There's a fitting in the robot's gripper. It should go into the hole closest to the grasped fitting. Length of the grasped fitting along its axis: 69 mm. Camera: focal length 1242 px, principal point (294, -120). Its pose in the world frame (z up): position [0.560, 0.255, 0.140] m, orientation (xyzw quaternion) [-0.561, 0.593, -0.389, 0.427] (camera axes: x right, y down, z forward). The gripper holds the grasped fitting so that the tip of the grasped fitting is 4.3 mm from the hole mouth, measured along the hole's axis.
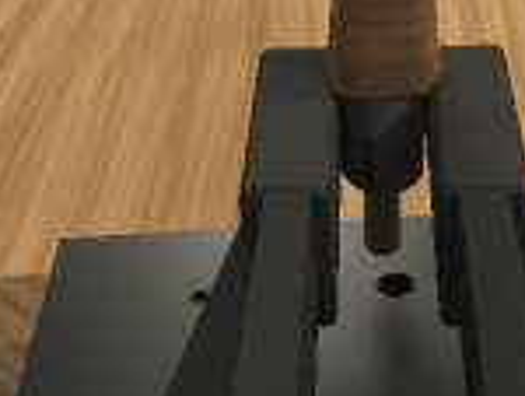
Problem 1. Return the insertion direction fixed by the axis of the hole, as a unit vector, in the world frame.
[0.00, 0.00, -1.00]
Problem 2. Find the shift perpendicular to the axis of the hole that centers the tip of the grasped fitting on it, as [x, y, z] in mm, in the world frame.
[-2.3, -1.3, 0.0]
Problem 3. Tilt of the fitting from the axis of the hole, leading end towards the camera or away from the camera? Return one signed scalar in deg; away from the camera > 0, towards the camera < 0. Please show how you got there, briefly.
Leading end at (382, 244)
30 mm back along its center line: (382, 39)
If it were straight, that would be at (370, 30)
The difference has a component of 9.3 px towards the camera
At about 3.87 px/mm, that's 9.3 / 3.87 = 2.4 mm
Its back end leans asin(2.4 / 30) = 5° that way, so its leading end points away from the camera
=> 5
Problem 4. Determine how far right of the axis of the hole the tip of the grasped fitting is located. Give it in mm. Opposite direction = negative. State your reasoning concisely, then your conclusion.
Leading end at (382, 244), hole at (395, 284)
Gap along the axis ≈ 4.3 mm
Pushed straight in, it lands at (383, 273)
Its miss has a component of 10.9 px left
Scale that way ≈ 7.94 px/mm
Offset = 10.9 / 7.94 = 1.4 mm
=> -1.4
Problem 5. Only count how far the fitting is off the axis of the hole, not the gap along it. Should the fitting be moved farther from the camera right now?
No
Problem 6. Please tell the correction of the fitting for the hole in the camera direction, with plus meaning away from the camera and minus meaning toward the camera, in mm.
-2.3 mm
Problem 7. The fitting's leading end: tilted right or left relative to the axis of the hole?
Left
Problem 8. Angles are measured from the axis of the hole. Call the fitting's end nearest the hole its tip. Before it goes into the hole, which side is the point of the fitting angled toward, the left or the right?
It's angled toward the left.
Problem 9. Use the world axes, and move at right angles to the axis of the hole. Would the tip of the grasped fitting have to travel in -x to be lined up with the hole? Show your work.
Move right ≈ 1.4 mm, along [-0.04, -1.00, 0.00]
Move away from the camera ≈ -2.3 mm, along [1.00, -0.04, 0.00]
x: 1.4 × -0.04 + -2.3 × 1.0 = -2.4 mm
=> Yes
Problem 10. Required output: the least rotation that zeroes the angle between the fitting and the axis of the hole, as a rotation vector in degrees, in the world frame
[-2, 5, 0]
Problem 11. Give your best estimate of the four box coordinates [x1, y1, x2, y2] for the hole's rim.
[376, 272, 414, 297]
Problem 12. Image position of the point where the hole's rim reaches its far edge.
(394, 272)
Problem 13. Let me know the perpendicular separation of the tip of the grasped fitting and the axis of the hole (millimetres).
2.7 mm
